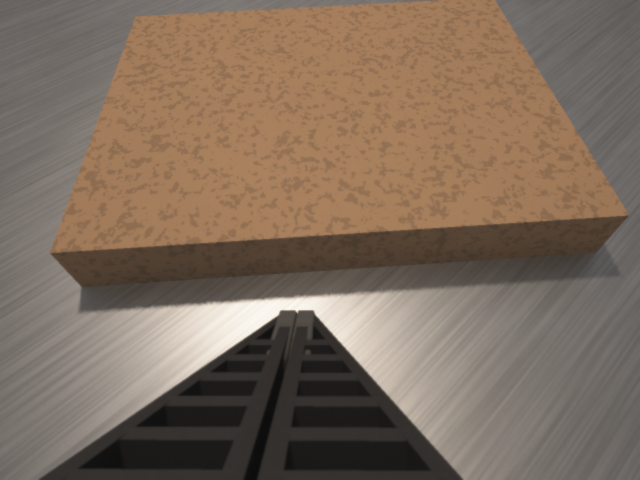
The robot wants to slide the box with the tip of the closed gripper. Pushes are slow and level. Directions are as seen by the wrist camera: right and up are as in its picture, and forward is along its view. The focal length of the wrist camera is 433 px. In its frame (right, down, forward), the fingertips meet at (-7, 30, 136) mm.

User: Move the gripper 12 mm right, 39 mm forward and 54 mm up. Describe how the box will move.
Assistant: It slides along with almost no turn.
